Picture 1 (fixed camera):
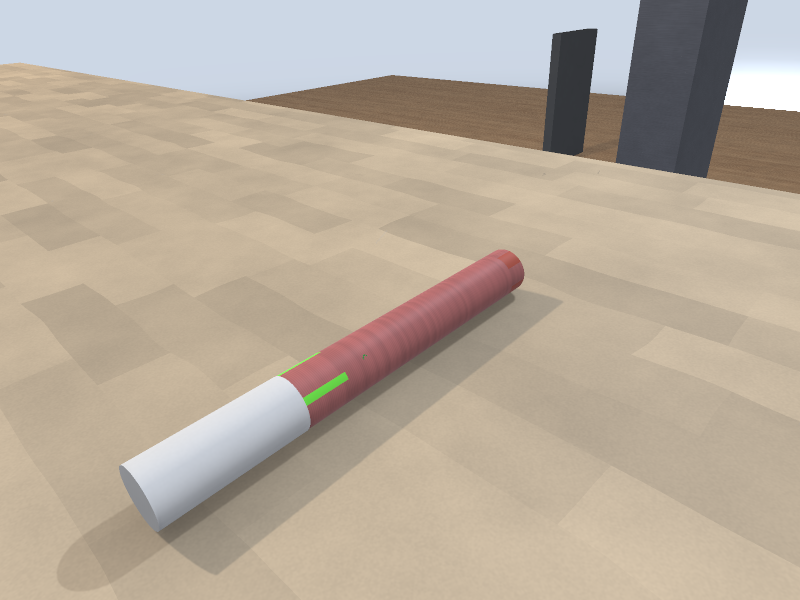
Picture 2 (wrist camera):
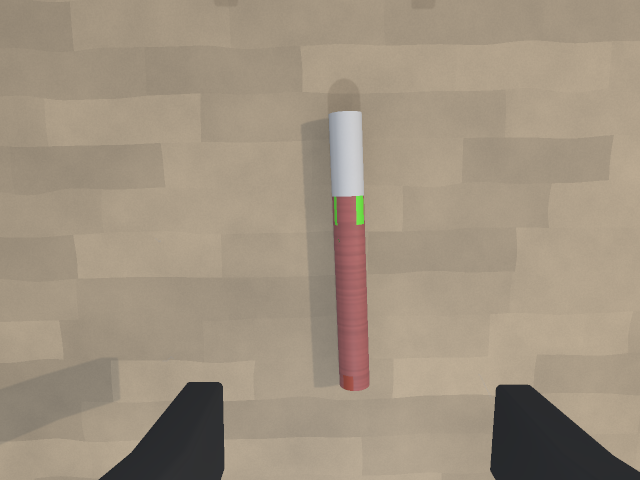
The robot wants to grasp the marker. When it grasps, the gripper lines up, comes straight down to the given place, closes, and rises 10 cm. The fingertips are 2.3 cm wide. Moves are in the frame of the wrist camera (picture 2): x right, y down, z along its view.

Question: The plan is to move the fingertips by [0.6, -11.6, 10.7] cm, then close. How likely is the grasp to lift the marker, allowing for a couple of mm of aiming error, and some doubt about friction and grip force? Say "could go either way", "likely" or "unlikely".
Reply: could go either way

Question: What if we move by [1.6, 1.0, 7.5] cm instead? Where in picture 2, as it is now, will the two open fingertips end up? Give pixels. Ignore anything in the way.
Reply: [303, 372] and [458, 373]
